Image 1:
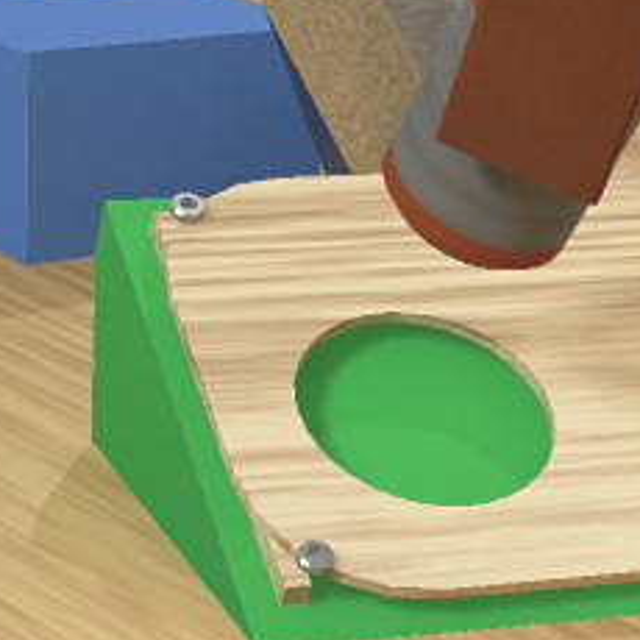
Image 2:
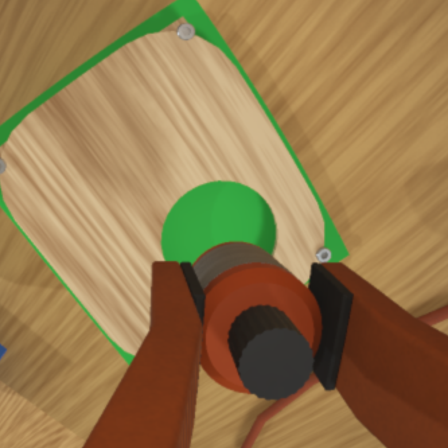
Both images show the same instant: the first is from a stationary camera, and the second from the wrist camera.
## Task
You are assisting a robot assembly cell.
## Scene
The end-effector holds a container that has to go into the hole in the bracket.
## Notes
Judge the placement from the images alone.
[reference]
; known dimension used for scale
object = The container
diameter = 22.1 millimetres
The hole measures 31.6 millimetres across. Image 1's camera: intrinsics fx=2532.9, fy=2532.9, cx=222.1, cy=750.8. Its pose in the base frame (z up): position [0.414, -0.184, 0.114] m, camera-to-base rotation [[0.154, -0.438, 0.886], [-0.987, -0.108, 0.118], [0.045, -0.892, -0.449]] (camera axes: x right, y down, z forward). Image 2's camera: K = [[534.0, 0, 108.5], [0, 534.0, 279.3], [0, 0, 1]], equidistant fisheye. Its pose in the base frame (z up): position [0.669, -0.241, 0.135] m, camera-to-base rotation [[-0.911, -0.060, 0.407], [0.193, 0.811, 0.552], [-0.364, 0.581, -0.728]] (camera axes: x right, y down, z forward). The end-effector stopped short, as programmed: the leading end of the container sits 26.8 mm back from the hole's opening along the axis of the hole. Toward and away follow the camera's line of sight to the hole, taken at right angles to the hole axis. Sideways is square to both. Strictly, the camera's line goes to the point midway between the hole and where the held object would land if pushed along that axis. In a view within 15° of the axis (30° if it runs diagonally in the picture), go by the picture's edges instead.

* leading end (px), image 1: (467, 211)
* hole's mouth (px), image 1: (425, 406)
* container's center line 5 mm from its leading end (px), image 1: (486, 177)
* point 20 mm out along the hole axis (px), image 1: (469, 279)
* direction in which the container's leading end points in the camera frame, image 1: [-0.35, 0.59, 0.73]
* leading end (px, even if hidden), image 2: (233, 290)
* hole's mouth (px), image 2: (220, 239)
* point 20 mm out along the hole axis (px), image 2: (237, 266)
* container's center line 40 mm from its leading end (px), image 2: (272, 357)
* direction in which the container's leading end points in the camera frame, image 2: [0.08, -0.23, 0.97]
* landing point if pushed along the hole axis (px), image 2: (211, 249)
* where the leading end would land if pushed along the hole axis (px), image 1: (409, 385)
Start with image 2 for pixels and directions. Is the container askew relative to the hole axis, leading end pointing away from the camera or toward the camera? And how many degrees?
away, 10 degrees
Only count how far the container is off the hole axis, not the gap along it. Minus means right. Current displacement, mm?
3.5 mm
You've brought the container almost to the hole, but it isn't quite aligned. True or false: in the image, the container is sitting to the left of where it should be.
True
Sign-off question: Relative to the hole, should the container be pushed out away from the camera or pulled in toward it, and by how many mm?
In toward the camera, 1.1 mm
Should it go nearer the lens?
Yes
